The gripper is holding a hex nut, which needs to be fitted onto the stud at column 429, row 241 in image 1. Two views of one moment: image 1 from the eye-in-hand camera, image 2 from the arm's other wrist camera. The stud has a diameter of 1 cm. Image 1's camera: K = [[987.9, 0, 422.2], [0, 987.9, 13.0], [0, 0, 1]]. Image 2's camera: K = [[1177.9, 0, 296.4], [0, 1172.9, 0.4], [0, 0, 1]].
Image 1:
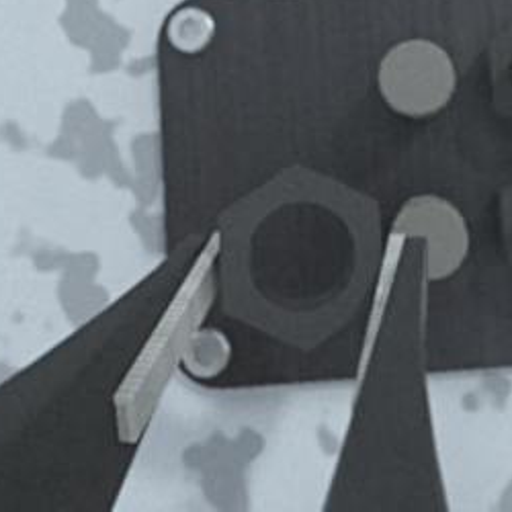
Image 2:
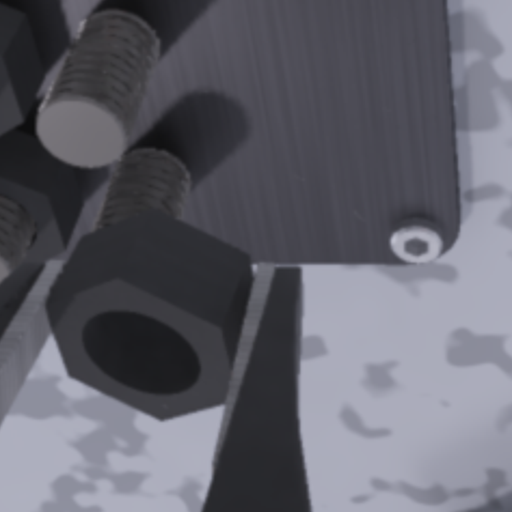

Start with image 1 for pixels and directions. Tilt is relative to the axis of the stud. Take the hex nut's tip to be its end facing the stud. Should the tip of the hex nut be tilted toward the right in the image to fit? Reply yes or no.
yes
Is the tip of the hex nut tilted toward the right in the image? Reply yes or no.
no
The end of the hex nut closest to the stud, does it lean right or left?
It leans left.
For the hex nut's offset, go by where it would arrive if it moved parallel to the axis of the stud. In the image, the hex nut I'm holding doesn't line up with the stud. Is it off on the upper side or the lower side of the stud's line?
upper
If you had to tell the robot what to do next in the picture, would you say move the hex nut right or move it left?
I'd say move it right.
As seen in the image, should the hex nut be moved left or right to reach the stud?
Right
